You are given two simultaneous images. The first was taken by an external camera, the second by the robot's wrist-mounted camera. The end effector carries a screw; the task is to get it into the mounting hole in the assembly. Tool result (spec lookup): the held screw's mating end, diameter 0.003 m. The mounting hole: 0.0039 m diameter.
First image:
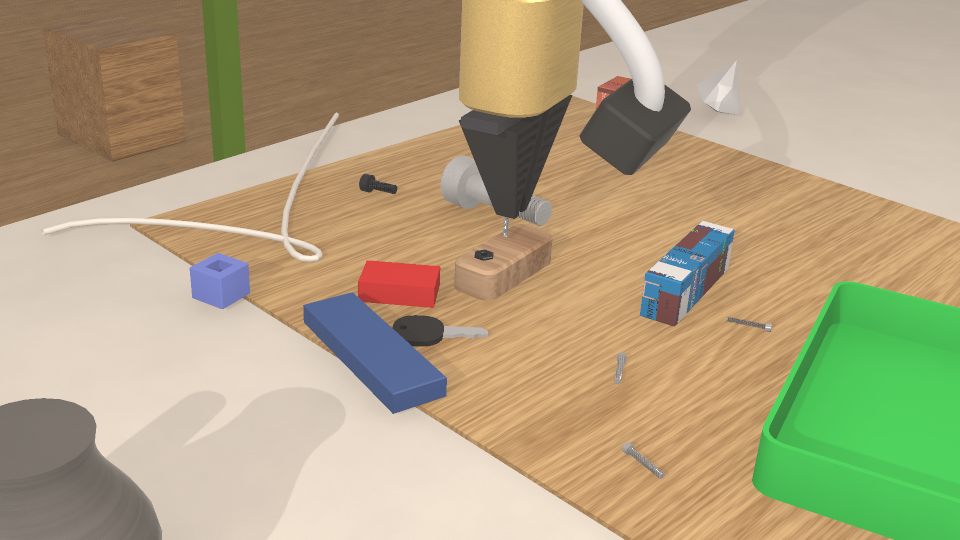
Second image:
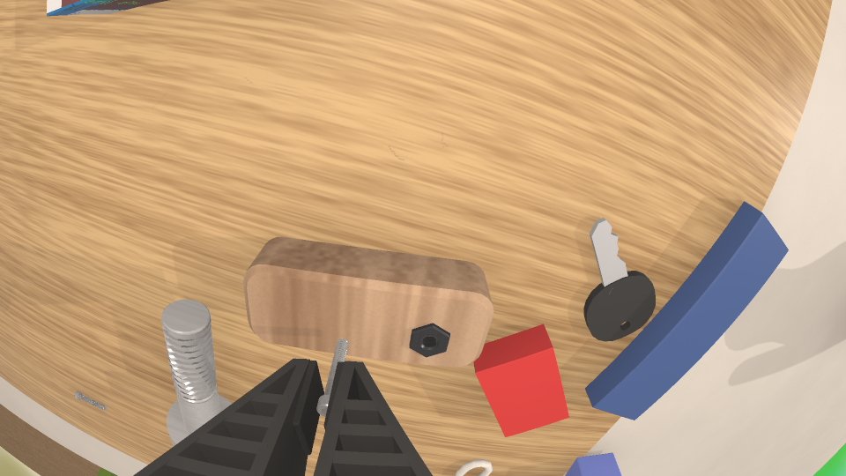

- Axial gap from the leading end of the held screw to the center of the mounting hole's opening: 2.3 mm
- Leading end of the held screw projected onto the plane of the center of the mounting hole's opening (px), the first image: (504, 239)
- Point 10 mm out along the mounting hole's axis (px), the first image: (484, 236)
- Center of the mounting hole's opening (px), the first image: (484, 253)
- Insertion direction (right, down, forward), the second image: [-0.01, -0.45, 0.89]
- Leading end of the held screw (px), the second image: (342, 342)
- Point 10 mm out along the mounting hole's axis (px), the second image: (430, 370)
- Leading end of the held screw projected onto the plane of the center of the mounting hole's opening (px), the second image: (344, 336)
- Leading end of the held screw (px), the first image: (505, 235)
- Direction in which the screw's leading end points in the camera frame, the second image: [-0.01, -0.44, 0.90]
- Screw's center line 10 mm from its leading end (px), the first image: (506, 219)
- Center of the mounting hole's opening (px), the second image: (429, 343)
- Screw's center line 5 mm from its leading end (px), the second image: (339, 356)
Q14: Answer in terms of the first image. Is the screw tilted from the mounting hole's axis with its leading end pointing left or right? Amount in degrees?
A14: 0°
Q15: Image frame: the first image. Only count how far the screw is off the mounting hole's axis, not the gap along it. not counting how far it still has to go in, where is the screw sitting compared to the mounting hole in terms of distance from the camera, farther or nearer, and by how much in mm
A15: farther, 19.2 mm
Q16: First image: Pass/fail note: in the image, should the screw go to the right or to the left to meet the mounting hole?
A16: To the left
